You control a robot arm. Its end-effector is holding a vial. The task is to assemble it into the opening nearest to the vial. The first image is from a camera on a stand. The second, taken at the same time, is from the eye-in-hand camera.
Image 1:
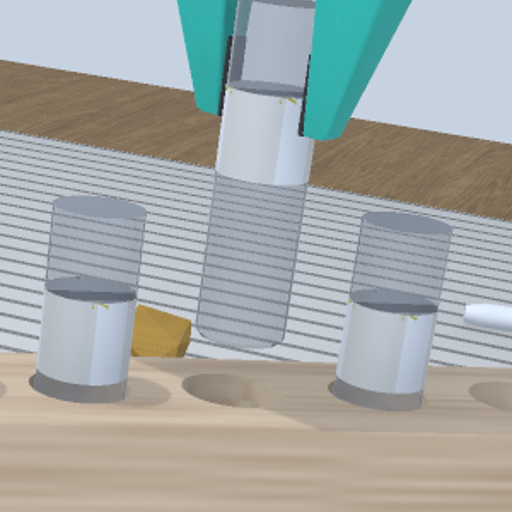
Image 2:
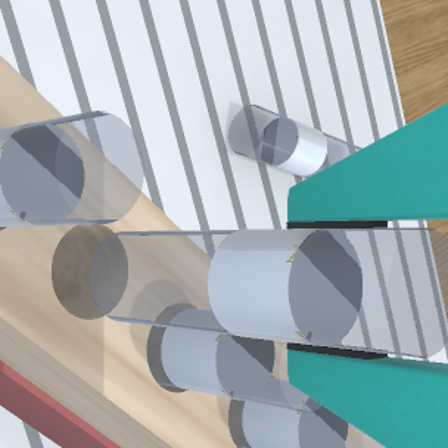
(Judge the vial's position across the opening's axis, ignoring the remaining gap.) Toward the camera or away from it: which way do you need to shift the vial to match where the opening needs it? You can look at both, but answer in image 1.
Toward
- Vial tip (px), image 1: [239, 336]
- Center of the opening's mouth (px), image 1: [232, 390]
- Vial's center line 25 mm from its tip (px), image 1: [257, 208]
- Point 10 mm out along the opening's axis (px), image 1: [239, 341]
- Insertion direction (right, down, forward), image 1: [-0.10, 0.93, 0.35]
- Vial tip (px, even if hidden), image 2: [121, 276]
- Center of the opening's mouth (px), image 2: [91, 270]
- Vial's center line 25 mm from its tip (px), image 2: [216, 281]
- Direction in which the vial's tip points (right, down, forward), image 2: [-0.58, 0.00, 0.81]
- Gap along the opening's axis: 11 mm
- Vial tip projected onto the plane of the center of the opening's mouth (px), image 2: [87, 274]
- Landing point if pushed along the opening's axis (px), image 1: [231, 388]
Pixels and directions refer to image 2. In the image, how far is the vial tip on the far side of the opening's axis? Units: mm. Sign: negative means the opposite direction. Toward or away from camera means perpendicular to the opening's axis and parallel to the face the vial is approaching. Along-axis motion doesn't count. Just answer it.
-1
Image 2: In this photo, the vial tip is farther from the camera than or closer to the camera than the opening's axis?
Closer
